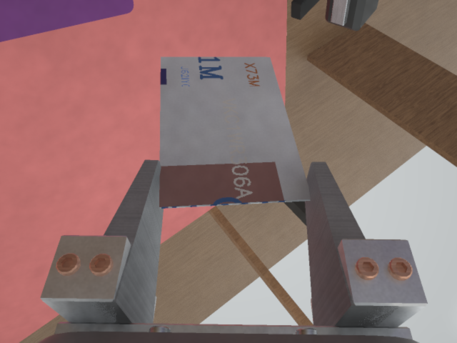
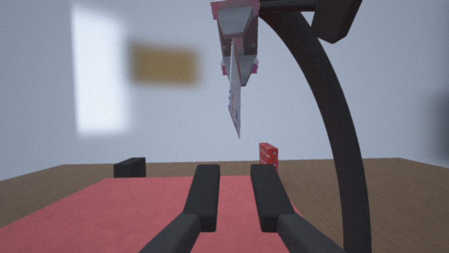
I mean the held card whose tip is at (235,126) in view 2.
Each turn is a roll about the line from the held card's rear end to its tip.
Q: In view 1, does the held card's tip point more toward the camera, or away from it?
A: away

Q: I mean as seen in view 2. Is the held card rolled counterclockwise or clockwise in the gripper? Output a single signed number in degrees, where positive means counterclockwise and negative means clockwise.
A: 5

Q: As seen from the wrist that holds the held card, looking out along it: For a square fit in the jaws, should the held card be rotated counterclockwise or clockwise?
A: counterclockwise

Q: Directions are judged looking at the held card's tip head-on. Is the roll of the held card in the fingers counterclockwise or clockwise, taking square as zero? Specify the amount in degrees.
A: counterclockwise, 5°
